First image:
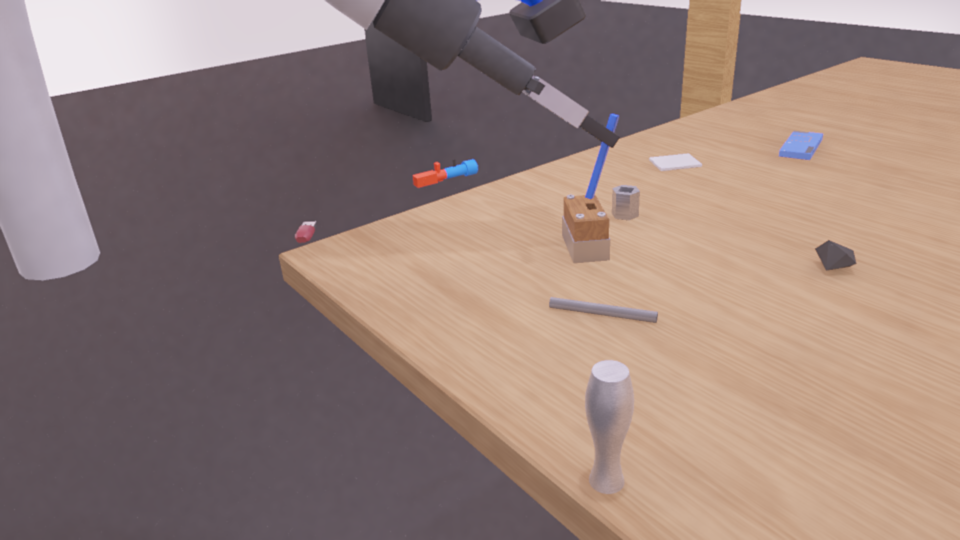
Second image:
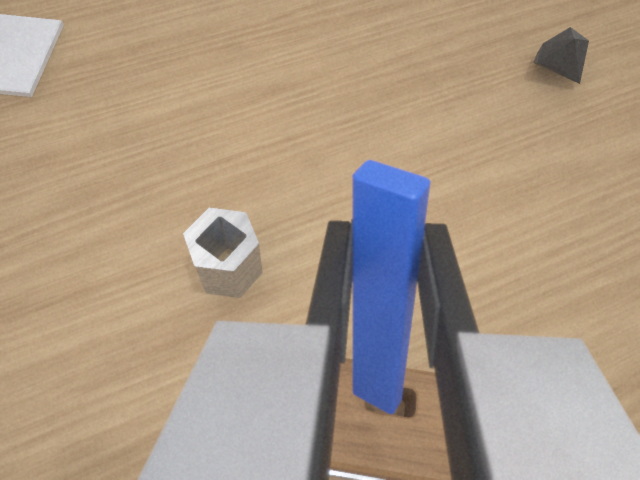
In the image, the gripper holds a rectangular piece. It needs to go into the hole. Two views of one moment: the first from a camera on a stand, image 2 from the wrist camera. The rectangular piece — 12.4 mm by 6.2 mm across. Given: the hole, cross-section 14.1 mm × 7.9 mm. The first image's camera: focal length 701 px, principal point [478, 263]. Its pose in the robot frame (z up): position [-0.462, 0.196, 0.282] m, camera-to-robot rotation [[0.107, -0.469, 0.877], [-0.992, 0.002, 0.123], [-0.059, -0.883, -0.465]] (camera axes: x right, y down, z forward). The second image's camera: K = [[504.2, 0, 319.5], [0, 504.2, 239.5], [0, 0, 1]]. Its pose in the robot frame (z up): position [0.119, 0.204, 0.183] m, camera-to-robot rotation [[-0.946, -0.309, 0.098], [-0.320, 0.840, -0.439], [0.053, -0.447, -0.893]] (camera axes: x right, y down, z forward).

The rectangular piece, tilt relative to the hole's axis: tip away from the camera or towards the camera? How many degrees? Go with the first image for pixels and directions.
13° towards

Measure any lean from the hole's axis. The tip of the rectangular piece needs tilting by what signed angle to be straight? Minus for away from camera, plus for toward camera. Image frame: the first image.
-13°

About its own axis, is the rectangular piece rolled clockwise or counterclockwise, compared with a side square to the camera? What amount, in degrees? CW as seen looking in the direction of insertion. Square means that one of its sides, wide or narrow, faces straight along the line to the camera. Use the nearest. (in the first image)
Can't tell exactly from this view: somewhere between 14° clockwise and 19° counterclockwise. A closer look or another angle would help.

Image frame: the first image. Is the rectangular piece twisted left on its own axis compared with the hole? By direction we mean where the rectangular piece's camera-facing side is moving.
yes

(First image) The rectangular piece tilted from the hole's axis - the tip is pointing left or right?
left

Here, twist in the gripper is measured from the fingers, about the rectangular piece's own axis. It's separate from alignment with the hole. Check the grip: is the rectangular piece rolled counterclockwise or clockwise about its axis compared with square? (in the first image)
clockwise

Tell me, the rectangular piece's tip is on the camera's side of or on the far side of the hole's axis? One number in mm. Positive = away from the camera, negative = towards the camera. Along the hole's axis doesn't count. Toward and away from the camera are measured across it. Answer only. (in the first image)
4.6

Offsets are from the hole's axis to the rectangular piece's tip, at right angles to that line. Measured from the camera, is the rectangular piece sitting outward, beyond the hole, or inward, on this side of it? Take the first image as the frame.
Outward
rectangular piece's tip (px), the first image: [589, 197]
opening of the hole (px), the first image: [591, 206]
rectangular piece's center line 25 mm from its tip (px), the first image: [597, 169]
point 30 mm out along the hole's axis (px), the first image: [591, 173]
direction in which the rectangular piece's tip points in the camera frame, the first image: [-0.25, 0.92, 0.30]
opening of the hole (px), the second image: [391, 399]
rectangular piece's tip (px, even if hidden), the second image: [376, 395]
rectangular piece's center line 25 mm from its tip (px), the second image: [380, 341]
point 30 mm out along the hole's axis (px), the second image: [415, 377]
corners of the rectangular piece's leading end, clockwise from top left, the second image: [362, 378], [401, 398], [391, 414], [353, 393]
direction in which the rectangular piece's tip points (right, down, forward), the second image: [0.05, 0.72, 0.69]
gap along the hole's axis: 5.9 mm
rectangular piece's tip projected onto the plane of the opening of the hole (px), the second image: [373, 399]
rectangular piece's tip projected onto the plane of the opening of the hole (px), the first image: [589, 204]

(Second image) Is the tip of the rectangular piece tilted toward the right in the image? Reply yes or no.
yes

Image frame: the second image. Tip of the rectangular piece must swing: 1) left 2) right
1

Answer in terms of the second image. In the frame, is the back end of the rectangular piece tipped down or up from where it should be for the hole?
up

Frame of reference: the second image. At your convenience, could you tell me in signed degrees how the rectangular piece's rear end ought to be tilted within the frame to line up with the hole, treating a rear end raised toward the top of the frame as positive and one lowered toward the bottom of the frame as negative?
-20°
